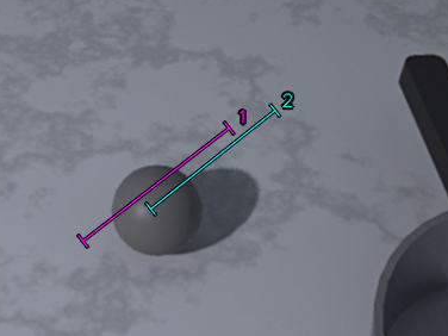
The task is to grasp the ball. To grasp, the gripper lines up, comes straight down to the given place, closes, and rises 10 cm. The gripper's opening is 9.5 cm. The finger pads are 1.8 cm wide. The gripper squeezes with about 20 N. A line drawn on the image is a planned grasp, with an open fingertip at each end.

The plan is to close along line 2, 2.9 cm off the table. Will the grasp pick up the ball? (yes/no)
no
